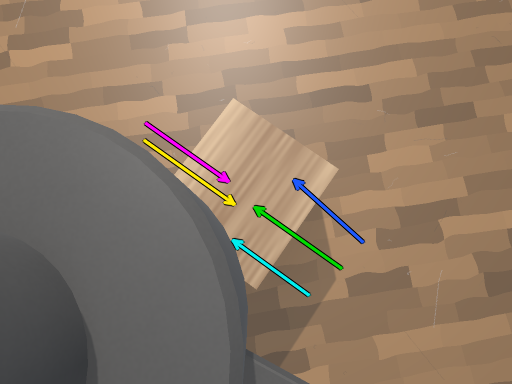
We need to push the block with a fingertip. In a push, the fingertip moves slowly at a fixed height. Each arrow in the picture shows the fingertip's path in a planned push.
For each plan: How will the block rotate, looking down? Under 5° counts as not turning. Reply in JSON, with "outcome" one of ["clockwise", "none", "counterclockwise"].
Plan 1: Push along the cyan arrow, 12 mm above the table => {"outcome": "clockwise"}
